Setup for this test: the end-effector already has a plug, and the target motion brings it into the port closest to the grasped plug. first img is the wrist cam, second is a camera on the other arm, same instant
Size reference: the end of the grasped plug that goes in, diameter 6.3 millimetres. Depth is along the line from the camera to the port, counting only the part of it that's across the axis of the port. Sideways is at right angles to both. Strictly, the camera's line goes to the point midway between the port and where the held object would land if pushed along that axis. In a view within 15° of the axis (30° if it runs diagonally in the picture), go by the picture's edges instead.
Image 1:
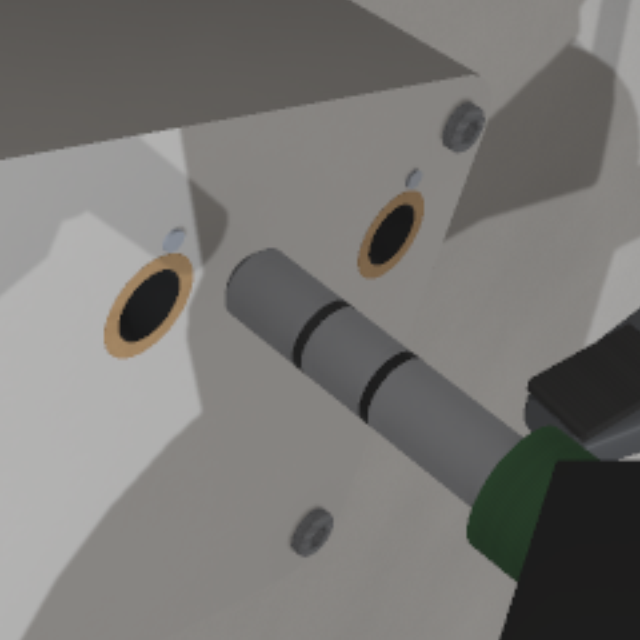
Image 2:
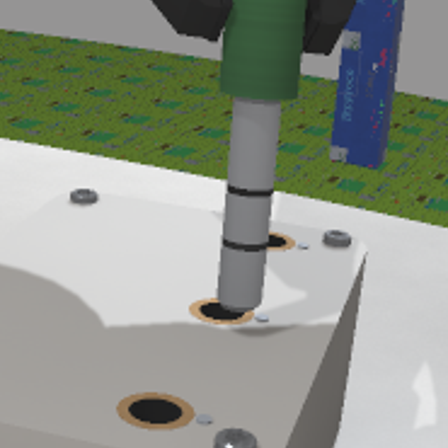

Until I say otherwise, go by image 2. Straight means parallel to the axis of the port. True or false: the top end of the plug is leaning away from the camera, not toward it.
True
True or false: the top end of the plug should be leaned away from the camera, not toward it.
False
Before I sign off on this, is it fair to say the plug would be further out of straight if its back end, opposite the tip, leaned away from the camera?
Yes
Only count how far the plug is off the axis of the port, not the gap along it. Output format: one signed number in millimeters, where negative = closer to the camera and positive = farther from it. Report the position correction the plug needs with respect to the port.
6.7
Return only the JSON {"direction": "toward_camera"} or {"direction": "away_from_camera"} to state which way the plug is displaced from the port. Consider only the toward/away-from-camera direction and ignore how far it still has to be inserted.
{"direction": "toward_camera"}
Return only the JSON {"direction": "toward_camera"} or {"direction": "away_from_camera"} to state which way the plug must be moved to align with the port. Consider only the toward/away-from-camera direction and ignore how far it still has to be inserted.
{"direction": "away_from_camera"}
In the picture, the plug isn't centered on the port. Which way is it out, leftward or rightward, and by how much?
Rightward, 2.3 mm
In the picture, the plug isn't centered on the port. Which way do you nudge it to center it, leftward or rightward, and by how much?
Leftward, 2.3 mm
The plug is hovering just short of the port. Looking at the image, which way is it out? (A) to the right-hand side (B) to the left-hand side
A
